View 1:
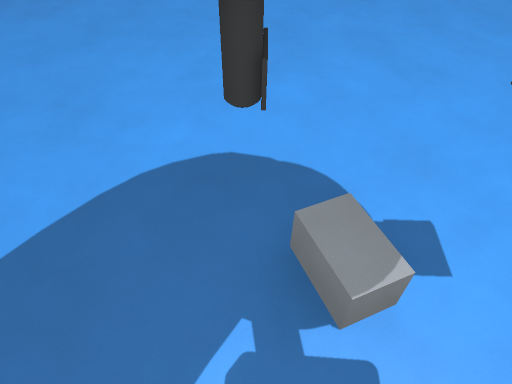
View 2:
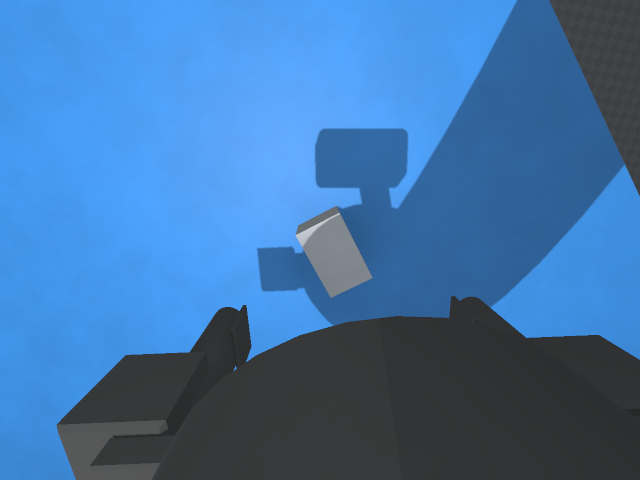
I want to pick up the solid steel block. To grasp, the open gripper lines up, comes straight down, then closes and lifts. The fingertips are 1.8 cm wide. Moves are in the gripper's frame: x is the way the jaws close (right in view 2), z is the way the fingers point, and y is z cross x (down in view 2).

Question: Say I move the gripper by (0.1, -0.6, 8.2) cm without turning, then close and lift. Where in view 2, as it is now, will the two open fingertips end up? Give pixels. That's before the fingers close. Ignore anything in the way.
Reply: (279, 248) and (395, 243)

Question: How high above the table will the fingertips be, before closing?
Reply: 1.7 cm

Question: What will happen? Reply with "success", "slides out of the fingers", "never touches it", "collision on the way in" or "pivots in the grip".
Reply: success

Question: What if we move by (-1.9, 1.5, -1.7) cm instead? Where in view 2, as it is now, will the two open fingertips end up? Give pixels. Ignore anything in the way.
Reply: (186, 395) and (412, 386)

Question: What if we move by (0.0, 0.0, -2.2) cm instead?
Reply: (232, 367) and (482, 356)

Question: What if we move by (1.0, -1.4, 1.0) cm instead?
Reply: (275, 279) and (465, 271)

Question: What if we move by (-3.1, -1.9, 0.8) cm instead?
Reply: (170, 275) and (366, 266)

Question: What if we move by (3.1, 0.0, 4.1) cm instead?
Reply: (326, 279) and (472, 273)

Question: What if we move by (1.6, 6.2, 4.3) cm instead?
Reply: (304, 375) and (433, 369)

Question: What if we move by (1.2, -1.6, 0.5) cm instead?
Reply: (278, 280) and (476, 271)
